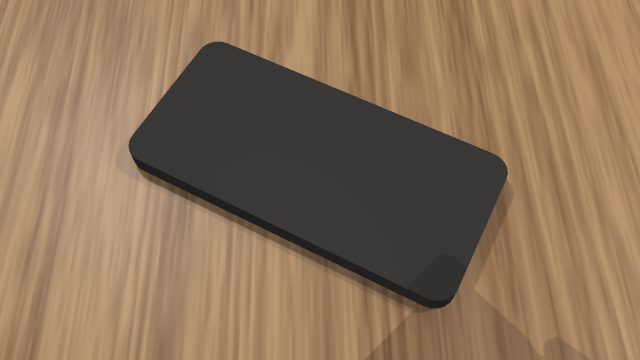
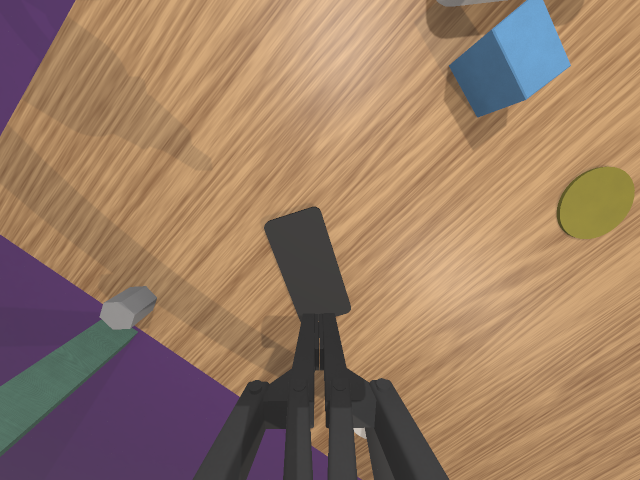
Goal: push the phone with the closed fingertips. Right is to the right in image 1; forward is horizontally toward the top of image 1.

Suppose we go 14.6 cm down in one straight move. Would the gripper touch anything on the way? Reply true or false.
false
